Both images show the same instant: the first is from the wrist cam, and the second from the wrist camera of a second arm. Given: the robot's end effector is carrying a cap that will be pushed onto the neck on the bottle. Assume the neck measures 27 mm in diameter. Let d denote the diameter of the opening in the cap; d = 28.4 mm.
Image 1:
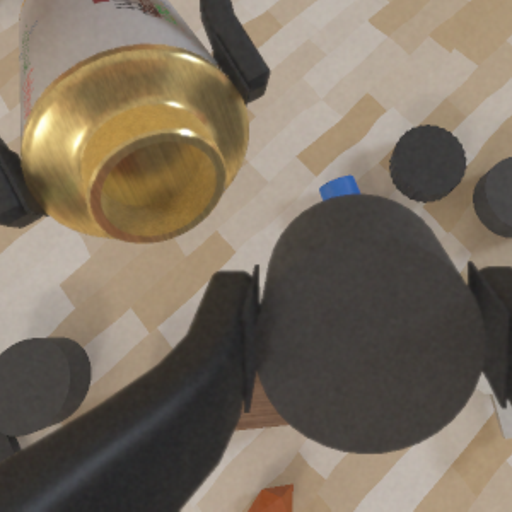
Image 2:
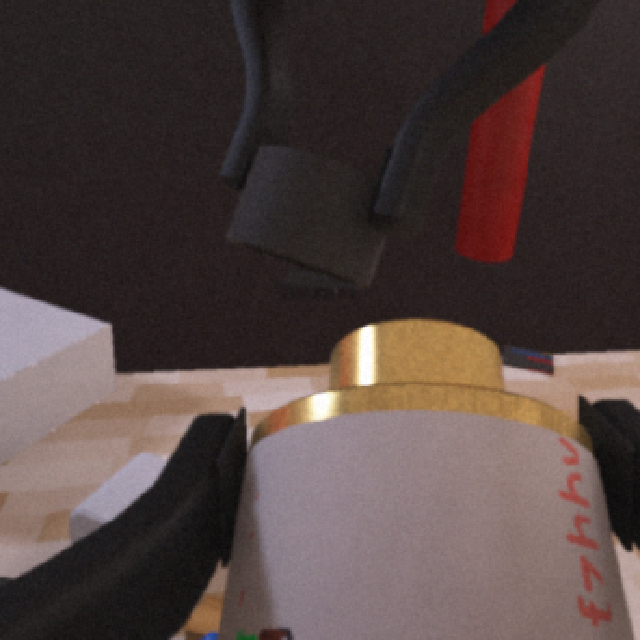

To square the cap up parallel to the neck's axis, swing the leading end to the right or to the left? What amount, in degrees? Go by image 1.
Left, 16 degrees
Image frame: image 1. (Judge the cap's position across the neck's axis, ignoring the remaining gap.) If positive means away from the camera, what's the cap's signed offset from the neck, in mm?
+17 mm
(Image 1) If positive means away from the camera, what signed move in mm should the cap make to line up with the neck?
-17 mm
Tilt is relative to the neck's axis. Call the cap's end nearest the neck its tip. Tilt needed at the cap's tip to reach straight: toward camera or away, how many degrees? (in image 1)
Toward, 31°
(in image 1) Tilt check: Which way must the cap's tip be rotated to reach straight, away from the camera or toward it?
The tip must be rotated 31° toward the camera.
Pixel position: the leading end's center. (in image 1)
(357, 281)
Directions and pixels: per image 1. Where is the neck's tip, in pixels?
(161, 190)
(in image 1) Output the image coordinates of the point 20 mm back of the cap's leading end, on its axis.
(369, 346)
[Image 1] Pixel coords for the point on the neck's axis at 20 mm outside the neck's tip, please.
(187, 260)
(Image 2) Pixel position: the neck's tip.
(415, 360)
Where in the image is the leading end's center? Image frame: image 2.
(298, 263)
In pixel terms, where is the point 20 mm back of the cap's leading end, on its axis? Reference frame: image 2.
(328, 178)
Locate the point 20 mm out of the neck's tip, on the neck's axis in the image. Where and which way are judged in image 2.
(413, 260)
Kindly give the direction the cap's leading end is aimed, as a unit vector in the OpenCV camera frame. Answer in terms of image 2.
[-0.32, 0.94, -0.14]
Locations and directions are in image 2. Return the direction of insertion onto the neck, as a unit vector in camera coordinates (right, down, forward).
[-0.04, 0.77, -0.63]
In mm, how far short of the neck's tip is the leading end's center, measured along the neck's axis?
30 mm
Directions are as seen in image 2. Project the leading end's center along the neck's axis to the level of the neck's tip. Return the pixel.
(279, 395)
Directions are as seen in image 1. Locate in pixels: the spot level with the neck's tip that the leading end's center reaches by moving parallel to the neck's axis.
(289, 186)
